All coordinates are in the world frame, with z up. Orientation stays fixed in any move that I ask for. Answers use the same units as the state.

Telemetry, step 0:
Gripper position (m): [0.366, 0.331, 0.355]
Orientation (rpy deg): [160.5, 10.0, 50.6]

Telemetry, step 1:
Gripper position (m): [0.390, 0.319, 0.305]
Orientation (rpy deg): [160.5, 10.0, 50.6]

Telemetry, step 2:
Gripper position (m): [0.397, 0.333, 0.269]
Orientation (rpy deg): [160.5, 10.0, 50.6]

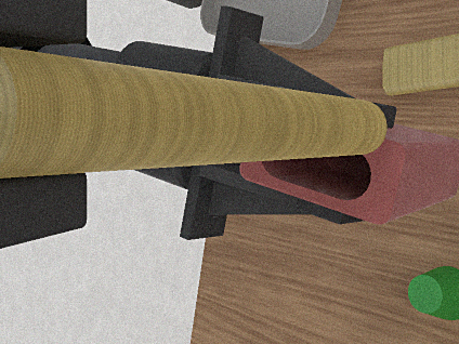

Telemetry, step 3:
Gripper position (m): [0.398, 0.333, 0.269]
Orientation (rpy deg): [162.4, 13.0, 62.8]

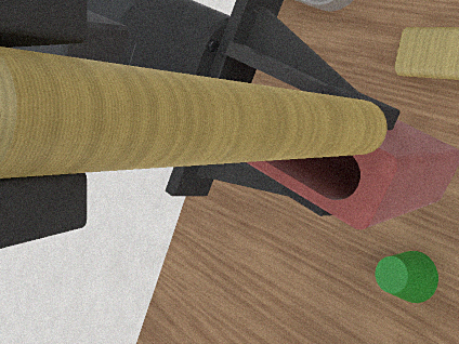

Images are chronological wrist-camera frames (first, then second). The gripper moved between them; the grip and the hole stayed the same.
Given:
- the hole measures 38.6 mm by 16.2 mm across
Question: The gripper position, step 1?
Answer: [0.390, 0.319, 0.305]
